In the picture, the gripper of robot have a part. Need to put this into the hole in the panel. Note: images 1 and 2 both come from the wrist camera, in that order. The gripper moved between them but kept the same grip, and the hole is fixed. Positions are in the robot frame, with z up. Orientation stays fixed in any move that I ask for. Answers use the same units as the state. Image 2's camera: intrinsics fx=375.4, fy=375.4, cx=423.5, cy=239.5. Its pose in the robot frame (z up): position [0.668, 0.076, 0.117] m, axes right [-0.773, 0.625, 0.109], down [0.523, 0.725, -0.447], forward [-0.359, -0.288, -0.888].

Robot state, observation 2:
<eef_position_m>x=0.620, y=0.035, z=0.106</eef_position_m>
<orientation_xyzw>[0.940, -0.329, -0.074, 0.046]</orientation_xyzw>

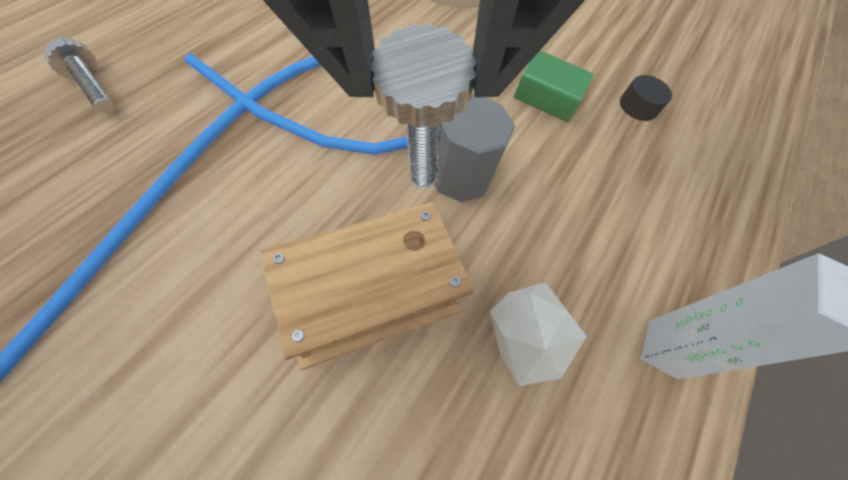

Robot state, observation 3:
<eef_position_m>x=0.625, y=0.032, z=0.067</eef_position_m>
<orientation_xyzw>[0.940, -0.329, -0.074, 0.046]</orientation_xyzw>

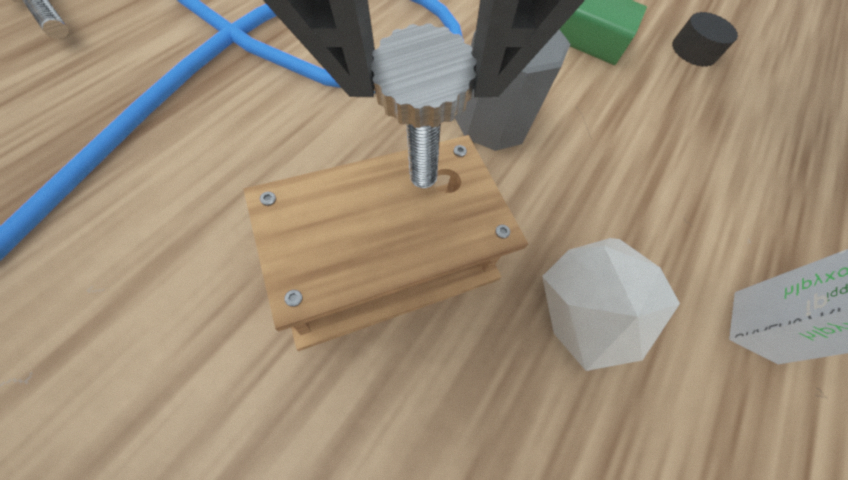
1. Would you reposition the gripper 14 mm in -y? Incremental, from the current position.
x=0.000, y=-0.014, z=0.000
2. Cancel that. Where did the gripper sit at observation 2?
x=0.620, y=0.035, z=0.106
